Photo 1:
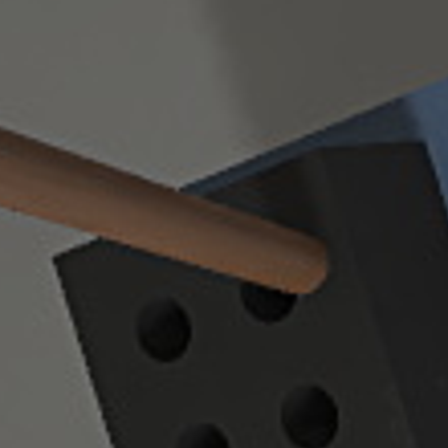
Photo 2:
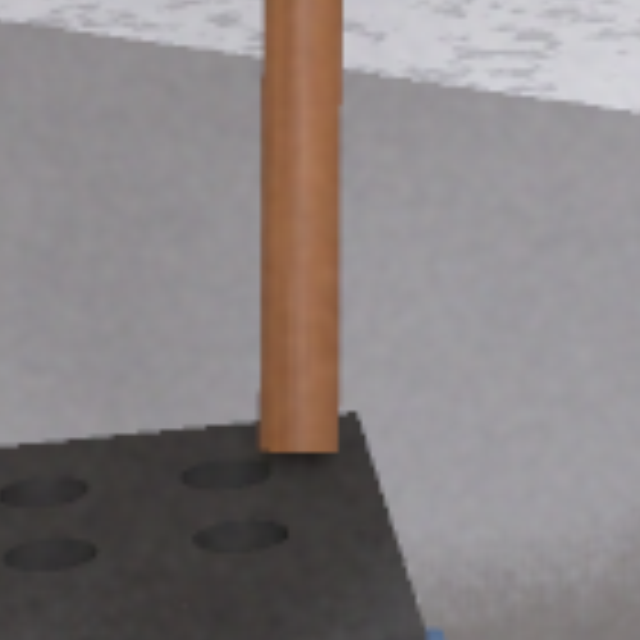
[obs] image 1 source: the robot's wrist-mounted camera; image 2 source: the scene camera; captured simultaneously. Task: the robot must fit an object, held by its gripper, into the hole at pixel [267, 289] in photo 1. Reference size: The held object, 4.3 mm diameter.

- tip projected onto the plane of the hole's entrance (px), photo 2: (300, 463)
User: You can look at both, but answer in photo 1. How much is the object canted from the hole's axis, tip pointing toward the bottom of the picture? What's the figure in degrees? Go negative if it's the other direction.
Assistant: 16
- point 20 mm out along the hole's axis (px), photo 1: (73, 326)
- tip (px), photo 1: (302, 265)
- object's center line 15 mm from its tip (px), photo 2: (301, 170)
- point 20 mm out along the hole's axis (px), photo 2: (194, 116)
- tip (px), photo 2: (299, 450)
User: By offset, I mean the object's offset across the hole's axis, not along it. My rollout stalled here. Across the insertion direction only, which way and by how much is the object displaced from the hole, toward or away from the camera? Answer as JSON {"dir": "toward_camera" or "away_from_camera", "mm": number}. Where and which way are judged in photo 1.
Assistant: {"dir": "toward_camera", "mm": 3.8}
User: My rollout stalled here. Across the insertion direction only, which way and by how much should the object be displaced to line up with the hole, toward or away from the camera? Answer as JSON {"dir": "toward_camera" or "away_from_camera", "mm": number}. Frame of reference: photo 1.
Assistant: {"dir": "away_from_camera", "mm": 3.8}
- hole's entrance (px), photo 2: (226, 474)
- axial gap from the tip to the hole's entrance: 0.8 mm
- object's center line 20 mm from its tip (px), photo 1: (121, 206)
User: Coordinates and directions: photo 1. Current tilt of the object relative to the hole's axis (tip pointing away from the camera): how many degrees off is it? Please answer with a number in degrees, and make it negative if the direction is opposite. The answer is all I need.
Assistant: 4
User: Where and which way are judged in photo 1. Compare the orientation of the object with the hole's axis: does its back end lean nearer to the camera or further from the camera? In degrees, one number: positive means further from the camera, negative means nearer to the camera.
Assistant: -4
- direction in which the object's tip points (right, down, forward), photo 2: [0.00, 1.00, 0.02]
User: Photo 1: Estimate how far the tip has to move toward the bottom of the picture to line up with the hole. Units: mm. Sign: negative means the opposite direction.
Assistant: 1.3
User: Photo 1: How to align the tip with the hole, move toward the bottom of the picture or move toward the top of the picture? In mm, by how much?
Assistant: down, 1.3 mm
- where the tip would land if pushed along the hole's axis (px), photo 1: (308, 264)
